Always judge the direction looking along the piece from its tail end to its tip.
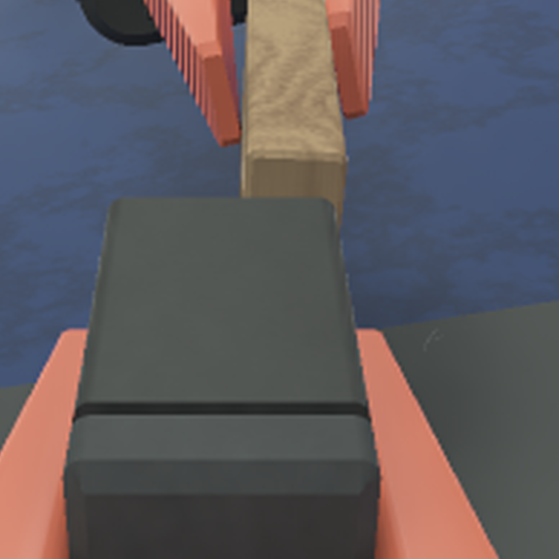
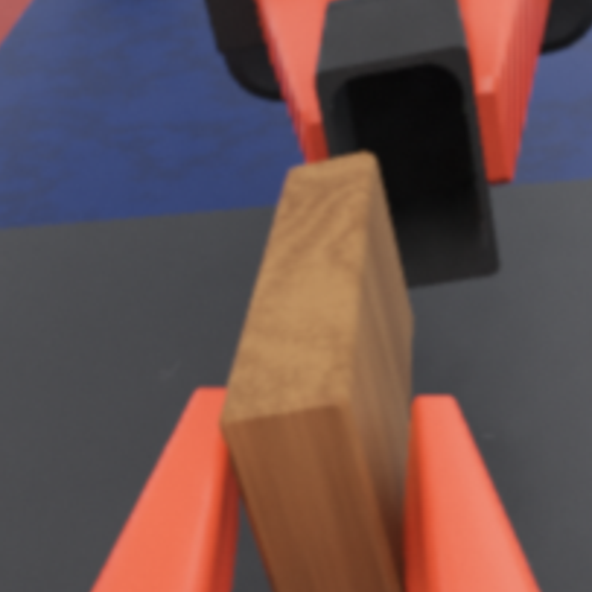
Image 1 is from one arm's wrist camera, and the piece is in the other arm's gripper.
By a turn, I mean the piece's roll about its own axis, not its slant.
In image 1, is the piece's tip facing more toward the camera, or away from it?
toward
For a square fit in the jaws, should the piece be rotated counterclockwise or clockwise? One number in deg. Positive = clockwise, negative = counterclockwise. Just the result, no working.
15
